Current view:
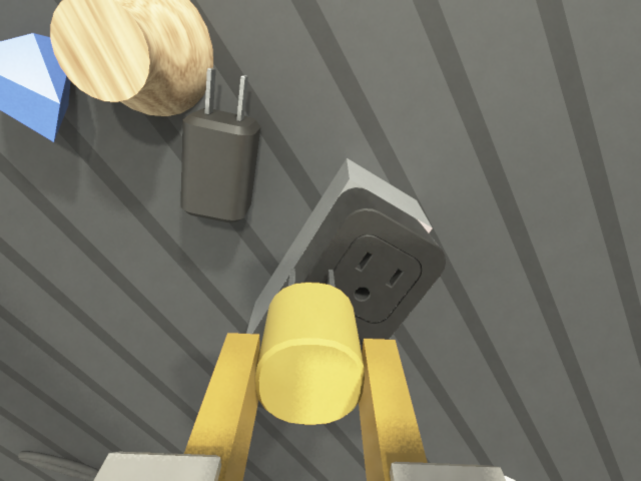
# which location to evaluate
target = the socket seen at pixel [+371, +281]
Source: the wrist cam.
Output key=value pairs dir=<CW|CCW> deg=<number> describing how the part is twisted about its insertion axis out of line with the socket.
dir=CCW deg=28
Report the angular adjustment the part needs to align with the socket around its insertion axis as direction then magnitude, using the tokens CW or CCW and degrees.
CW 28
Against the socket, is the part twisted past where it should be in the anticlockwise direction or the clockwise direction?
anticlockwise
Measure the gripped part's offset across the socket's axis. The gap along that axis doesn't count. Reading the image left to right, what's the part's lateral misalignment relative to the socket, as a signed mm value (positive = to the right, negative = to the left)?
-21 mm
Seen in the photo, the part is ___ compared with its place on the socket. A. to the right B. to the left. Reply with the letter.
B
